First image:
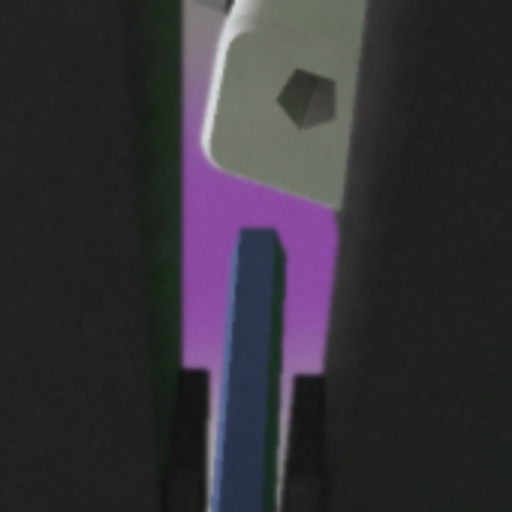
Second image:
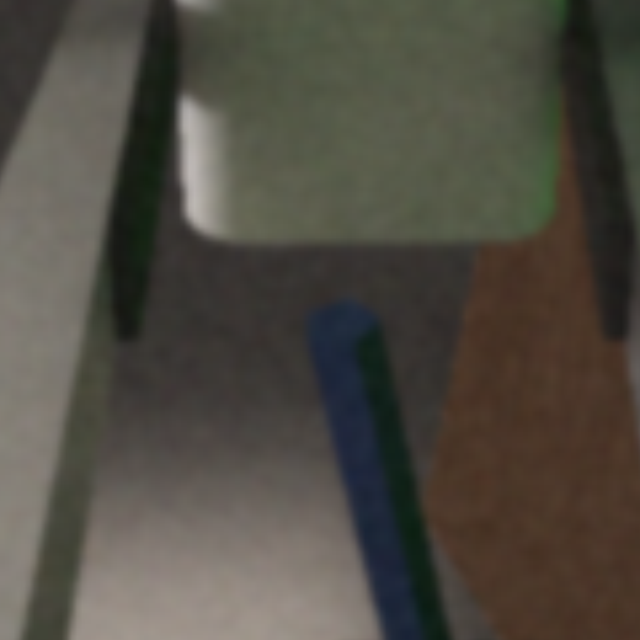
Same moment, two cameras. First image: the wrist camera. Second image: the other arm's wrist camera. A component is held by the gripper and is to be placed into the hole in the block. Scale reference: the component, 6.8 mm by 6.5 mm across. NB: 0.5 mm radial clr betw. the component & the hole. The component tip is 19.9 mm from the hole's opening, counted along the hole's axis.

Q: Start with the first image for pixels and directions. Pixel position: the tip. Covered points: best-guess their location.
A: (258, 248)
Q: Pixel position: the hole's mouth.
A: (308, 100)
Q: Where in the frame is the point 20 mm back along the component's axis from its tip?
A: (251, 365)
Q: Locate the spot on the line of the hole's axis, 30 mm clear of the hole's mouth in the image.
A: (254, 262)
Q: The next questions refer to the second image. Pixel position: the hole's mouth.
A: (342, 196)
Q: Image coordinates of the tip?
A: (339, 322)
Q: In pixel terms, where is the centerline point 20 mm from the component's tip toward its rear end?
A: (378, 486)
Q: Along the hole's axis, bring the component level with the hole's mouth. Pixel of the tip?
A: (338, 146)
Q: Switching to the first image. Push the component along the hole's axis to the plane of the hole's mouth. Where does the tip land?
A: (292, 146)
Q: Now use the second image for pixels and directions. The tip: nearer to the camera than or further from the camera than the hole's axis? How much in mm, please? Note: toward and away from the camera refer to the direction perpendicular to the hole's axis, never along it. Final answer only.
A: 7 mm further
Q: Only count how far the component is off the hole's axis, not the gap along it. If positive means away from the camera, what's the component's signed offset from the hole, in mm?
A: +7 mm
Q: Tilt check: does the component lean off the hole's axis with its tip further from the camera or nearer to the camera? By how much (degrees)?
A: 4.0° further
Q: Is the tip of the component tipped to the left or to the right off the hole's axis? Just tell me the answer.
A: left
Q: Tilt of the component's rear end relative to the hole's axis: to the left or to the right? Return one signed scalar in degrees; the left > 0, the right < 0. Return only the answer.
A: -9.9
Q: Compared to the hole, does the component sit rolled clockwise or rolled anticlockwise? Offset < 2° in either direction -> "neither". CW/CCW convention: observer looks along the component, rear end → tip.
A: anticlockwise
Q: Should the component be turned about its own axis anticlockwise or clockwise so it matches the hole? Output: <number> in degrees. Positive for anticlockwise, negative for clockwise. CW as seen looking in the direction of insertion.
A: -14.8
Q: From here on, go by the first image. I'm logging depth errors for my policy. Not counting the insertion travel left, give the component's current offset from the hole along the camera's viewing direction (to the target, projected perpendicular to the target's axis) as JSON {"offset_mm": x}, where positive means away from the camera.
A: {"offset_mm": 7}
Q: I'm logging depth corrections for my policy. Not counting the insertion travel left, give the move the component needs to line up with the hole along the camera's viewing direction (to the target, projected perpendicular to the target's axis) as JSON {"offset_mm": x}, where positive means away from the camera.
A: {"offset_mm": -7}
